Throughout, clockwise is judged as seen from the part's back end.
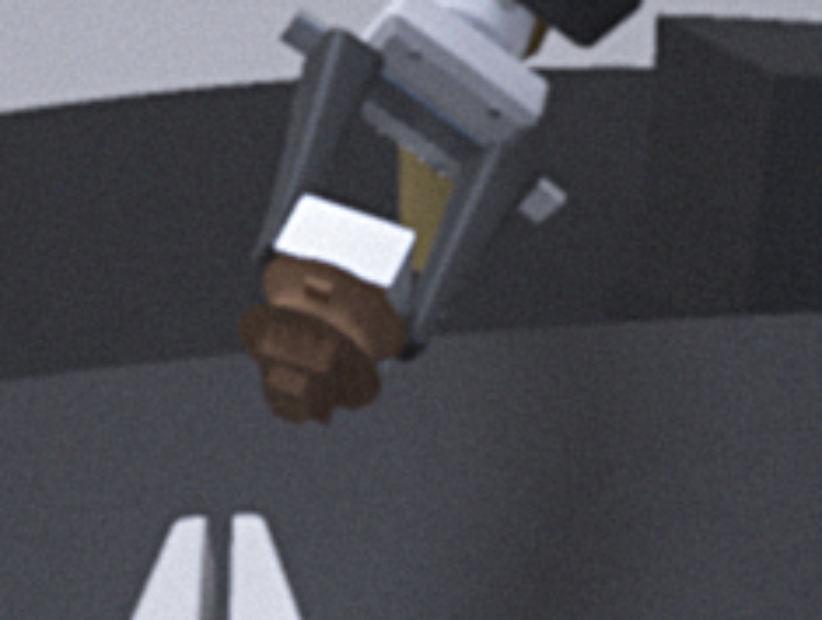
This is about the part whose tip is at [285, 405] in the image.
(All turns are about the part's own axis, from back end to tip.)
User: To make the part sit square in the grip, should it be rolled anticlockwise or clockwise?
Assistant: anticlockwise
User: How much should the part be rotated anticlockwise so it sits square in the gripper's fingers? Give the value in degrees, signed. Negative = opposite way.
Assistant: +28
